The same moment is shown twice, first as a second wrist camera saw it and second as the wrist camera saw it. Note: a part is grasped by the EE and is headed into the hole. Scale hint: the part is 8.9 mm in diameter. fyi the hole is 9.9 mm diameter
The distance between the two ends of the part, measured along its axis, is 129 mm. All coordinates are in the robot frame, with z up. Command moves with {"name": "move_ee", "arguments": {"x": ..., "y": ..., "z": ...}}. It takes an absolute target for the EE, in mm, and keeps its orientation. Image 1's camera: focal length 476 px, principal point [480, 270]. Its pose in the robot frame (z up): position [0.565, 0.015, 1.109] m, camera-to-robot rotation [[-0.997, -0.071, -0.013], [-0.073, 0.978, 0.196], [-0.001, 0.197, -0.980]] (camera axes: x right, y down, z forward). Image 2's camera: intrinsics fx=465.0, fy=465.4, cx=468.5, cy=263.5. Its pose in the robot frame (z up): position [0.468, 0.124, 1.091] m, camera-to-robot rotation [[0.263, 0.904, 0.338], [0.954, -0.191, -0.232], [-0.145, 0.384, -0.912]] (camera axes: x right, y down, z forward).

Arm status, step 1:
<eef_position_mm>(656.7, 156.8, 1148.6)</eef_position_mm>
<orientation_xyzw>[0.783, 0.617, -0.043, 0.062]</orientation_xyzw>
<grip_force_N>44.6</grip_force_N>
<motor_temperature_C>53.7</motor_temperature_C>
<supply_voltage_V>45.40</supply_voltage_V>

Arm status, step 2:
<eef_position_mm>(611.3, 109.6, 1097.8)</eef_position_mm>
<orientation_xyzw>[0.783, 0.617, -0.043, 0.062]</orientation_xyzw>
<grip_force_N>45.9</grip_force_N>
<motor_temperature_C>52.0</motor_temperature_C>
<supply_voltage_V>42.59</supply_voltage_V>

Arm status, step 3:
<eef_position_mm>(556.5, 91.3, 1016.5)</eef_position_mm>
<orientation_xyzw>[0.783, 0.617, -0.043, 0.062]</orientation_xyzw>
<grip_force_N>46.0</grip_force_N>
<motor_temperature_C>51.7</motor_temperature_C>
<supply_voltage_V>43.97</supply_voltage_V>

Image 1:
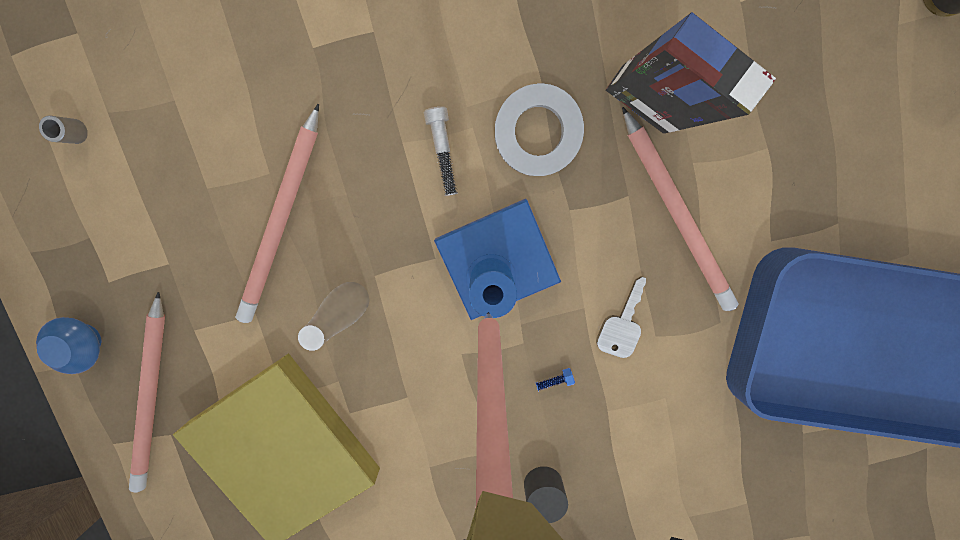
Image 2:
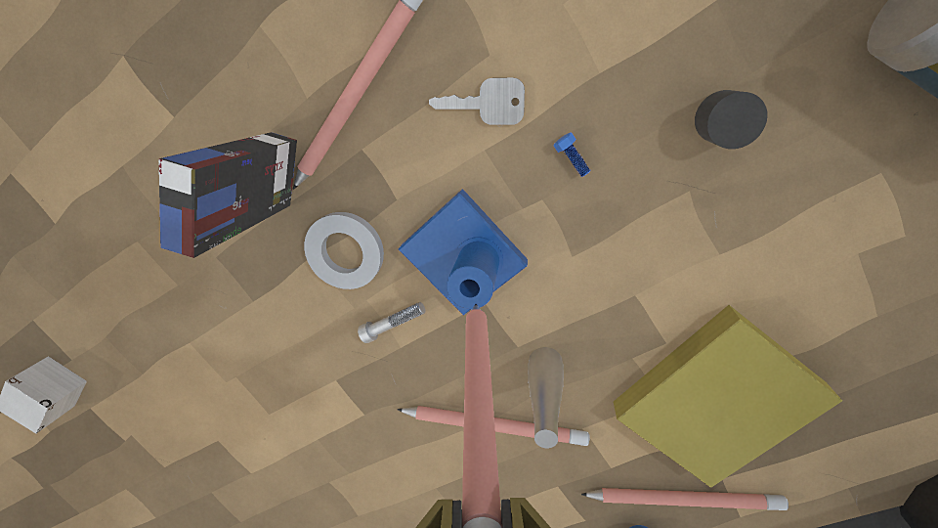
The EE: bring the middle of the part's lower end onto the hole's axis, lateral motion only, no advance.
{"name": "move_ee", "arguments": {"x": 554.4, "y": 86.6, "z": 1016.5}}

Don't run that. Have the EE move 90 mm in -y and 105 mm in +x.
{"name": "move_ee", "arguments": {"x": 661.5, "y": 1.3, "z": 1016.5}}

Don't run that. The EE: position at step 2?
(611.3, 109.6, 1097.8)
